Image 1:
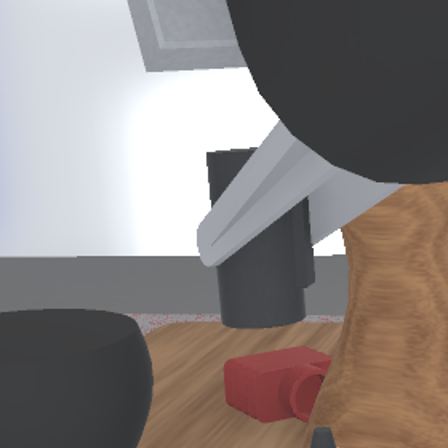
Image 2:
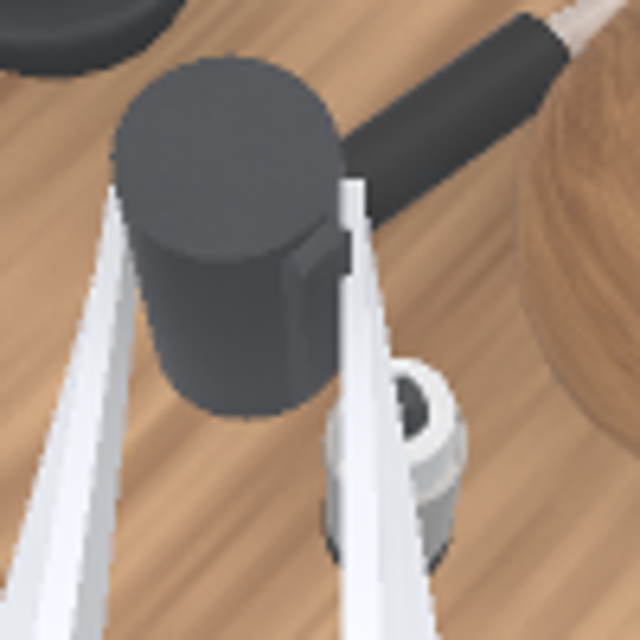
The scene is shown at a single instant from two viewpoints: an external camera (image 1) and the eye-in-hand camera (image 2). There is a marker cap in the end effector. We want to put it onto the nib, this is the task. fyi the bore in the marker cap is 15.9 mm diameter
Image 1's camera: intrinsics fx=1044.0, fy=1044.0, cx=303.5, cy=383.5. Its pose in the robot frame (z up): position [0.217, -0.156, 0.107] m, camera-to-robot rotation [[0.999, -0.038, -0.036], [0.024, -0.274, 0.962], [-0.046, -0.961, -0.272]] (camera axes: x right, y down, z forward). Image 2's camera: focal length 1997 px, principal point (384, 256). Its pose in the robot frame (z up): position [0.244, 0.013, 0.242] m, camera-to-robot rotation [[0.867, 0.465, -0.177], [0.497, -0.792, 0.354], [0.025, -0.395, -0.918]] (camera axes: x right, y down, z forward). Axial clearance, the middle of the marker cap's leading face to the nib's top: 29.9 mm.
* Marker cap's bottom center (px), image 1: (263, 320)
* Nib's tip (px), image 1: (322, 429)
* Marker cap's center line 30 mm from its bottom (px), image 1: (252, 182)
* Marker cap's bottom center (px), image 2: (249, 331)
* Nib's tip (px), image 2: (400, 392)
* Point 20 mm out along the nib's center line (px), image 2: (407, 328)
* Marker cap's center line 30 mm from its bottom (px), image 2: (231, 194)
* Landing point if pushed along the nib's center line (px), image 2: (259, 427)

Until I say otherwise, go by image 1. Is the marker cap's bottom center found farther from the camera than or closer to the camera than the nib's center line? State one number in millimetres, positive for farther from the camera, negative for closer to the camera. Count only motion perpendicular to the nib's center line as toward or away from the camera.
-11.1

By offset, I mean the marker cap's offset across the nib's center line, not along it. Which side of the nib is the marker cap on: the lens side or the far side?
the lens side
